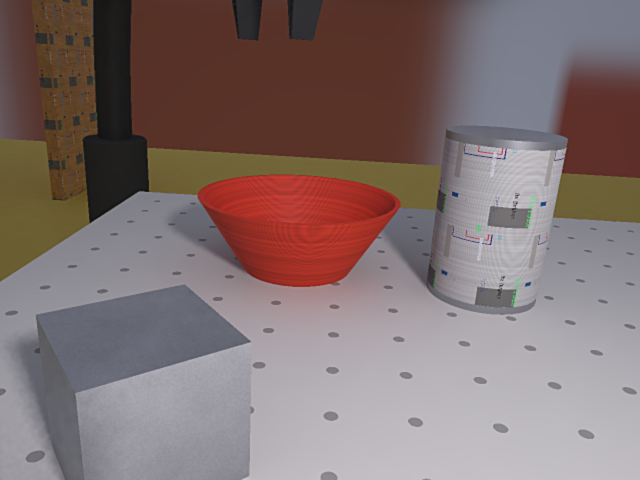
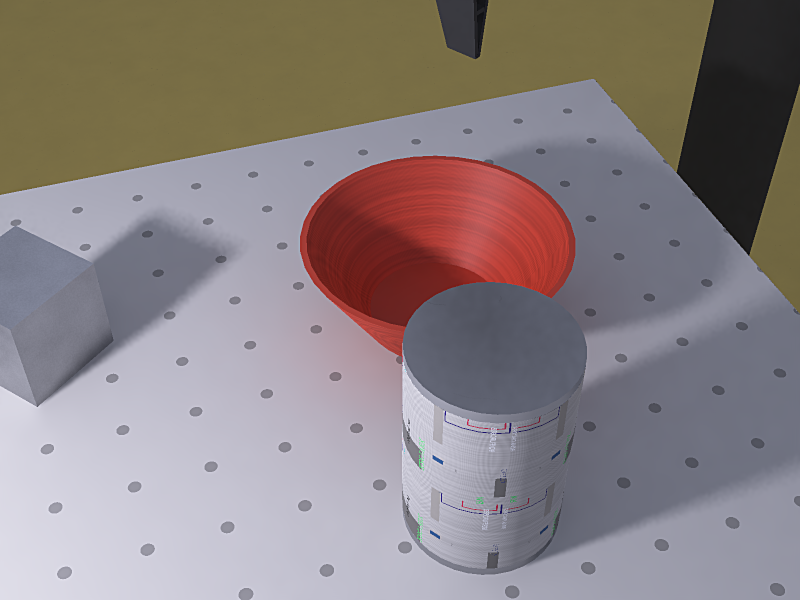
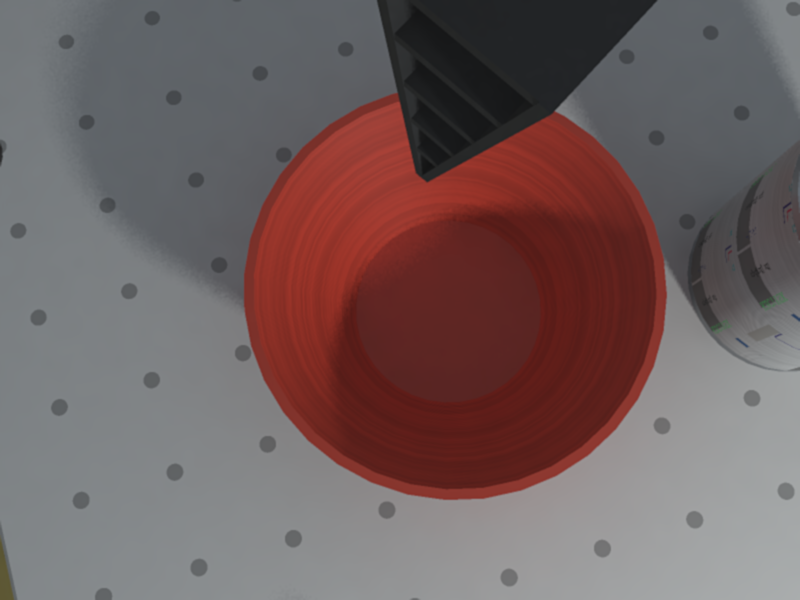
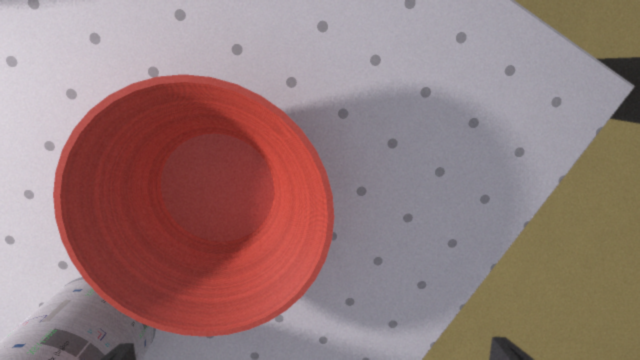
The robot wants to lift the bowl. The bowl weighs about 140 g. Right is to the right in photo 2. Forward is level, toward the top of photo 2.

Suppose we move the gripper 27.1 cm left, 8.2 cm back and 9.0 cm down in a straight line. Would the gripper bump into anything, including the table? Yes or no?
No
